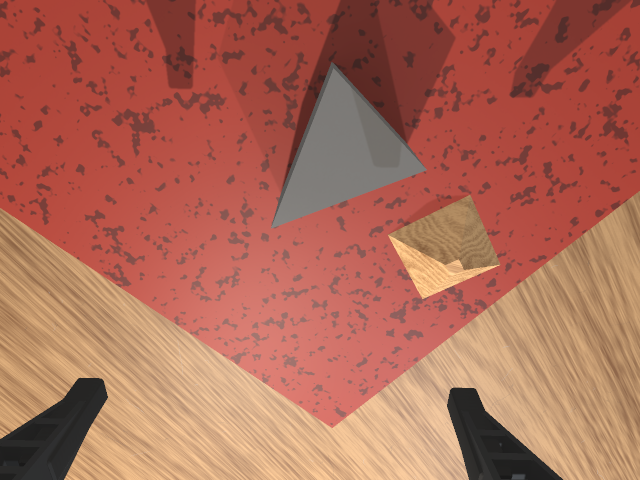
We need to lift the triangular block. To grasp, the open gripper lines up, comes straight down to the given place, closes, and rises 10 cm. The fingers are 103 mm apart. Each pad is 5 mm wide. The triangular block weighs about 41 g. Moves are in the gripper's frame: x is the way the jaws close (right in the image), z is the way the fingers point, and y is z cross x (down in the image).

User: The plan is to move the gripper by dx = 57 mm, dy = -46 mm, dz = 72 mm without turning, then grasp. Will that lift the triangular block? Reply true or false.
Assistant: false

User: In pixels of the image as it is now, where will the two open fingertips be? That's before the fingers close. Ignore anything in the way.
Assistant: [306, 175] and [560, 182]

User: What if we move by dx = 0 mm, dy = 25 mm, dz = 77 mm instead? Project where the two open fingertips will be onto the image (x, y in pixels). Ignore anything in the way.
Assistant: [189, 310] and [399, 316]

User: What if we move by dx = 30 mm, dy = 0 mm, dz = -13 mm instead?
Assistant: [193, 426] and [570, 436]

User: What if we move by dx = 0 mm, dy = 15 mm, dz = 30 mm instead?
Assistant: [150, 358] and [421, 365]

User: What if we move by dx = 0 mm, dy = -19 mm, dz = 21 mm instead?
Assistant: [124, 296] and [440, 304]

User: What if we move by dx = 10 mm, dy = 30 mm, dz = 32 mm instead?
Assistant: [184, 385] and [441, 392]

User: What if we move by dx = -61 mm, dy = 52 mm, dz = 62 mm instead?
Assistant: [59, 370] and [272, 376]
